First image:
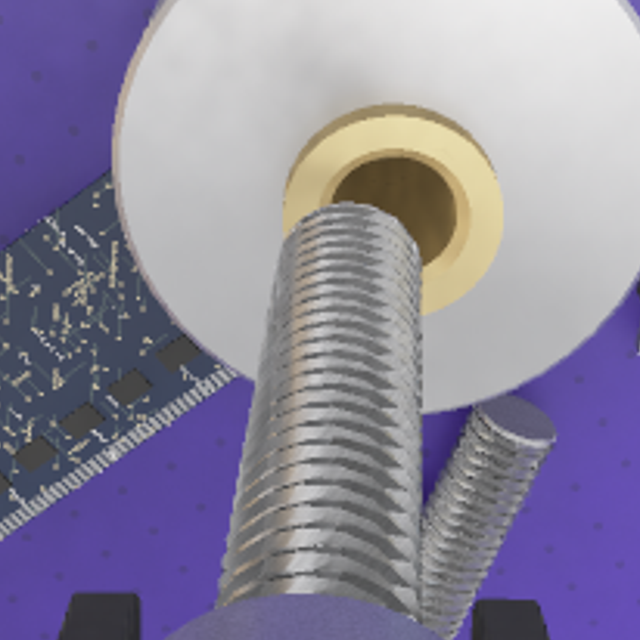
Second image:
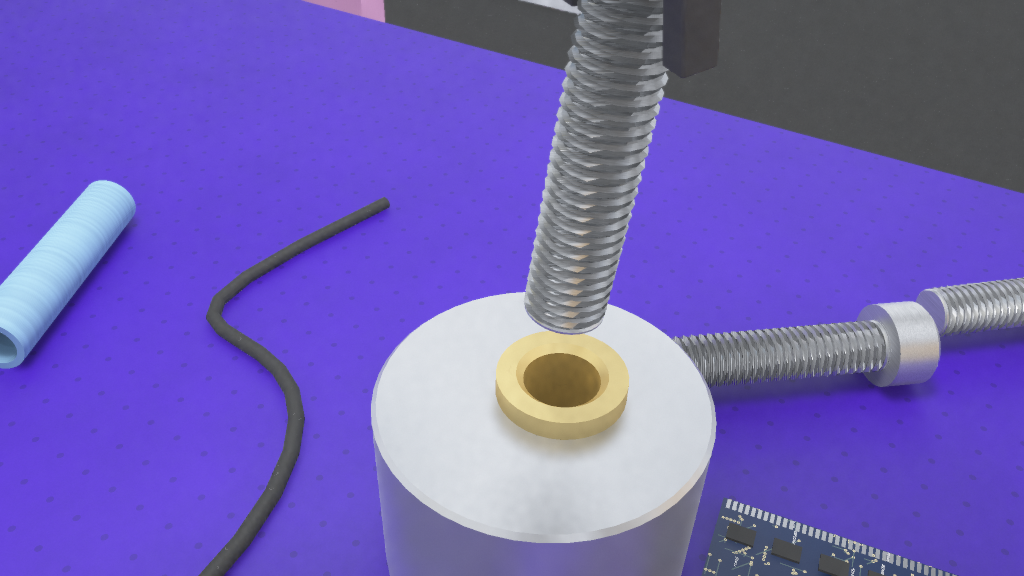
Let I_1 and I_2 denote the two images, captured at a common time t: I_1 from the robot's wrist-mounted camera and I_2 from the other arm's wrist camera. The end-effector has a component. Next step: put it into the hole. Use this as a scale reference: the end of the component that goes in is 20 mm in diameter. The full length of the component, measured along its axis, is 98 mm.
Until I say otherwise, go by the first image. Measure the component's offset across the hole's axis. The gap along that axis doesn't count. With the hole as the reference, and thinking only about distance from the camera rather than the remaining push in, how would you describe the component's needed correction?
Further from the camera
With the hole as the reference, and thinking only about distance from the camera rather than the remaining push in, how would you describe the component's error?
Closer to the camera than the target
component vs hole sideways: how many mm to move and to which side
7 mm, right
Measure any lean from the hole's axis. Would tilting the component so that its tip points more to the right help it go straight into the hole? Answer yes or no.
no
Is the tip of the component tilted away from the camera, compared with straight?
No
